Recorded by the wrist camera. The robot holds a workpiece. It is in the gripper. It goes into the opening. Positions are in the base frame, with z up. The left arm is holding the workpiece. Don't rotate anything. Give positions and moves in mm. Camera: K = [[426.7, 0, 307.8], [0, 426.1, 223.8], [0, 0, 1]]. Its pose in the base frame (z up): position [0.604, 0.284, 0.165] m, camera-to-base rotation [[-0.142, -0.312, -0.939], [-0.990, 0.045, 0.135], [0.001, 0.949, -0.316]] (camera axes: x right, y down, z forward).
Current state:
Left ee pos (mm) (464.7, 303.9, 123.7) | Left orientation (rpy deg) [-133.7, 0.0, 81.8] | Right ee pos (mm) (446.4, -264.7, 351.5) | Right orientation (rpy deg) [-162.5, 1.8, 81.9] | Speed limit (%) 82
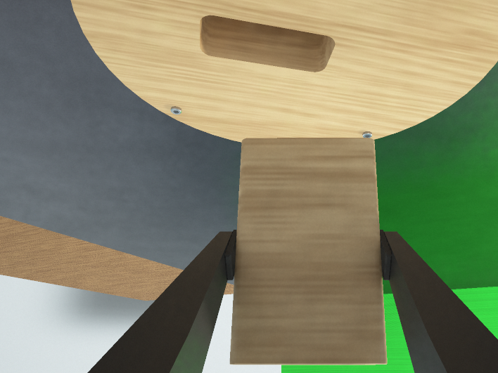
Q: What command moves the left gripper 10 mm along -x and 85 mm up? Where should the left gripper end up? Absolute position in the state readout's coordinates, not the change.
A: (454.7, 303.9, 208.7)
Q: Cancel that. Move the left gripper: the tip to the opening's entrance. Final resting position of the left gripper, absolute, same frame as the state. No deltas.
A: (470.8, 319.0, 80.8)
